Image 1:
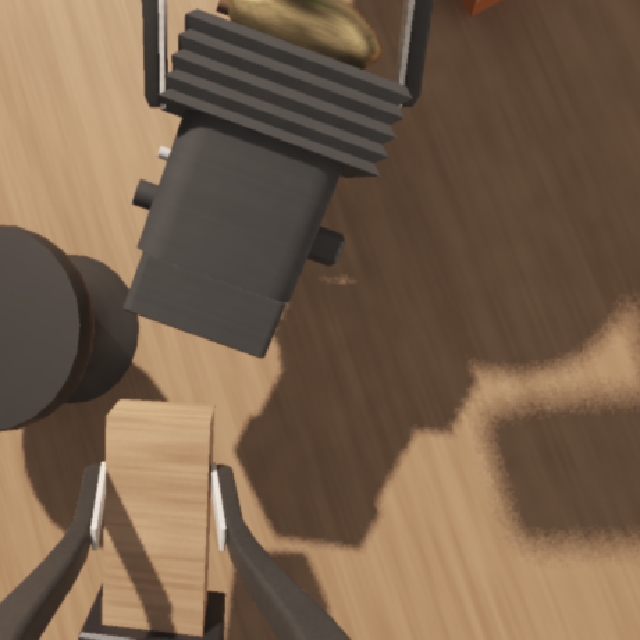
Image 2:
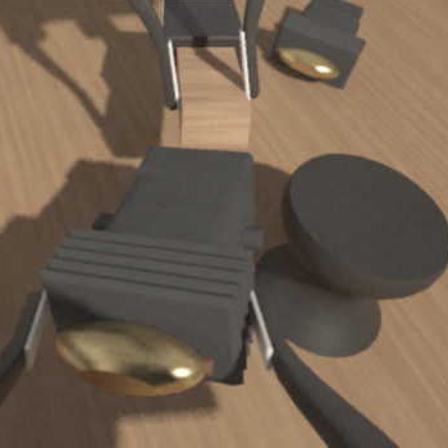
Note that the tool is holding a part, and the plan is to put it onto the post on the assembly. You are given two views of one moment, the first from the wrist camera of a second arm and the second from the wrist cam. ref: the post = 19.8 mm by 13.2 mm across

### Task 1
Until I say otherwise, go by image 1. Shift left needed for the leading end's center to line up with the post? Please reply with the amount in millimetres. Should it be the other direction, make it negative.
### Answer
+5
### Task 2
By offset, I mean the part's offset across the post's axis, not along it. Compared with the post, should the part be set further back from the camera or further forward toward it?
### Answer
Further forward
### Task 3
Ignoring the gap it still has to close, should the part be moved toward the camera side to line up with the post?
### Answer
Yes
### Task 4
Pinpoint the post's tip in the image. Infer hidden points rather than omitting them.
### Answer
[162, 410]
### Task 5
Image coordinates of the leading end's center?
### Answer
[192, 323]
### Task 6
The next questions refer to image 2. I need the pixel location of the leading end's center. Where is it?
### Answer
[202, 182]
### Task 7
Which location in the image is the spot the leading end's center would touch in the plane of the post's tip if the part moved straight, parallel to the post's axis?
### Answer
[198, 147]
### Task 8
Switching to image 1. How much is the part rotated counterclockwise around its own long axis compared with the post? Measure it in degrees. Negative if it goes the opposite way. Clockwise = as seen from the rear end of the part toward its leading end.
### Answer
+7.6
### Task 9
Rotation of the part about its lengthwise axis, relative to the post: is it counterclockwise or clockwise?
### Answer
Counterclockwise
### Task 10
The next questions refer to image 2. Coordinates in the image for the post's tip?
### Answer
[215, 130]
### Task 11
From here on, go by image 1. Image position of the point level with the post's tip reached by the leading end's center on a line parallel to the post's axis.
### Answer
[189, 404]
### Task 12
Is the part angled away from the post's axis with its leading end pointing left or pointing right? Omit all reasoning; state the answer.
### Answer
Left
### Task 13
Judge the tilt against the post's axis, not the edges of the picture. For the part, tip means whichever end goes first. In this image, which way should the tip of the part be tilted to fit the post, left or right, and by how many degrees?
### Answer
Right, 18.1 degrees
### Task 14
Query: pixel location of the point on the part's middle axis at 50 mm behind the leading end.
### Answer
[283, 81]
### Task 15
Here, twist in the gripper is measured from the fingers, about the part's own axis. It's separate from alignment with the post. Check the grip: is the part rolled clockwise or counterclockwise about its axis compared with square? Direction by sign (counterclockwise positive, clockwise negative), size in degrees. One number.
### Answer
+7.2
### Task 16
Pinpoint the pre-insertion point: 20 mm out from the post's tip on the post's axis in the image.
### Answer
[165, 310]
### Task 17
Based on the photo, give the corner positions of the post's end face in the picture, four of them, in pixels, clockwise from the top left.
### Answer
[120, 399], [214, 405], [210, 423], [106, 415]
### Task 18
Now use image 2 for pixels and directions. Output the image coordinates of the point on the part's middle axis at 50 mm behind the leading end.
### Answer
[143, 317]
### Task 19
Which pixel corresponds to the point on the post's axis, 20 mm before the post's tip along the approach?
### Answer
[222, 171]
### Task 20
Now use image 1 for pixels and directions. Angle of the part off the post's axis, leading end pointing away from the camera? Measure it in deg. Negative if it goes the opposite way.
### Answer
+4.4
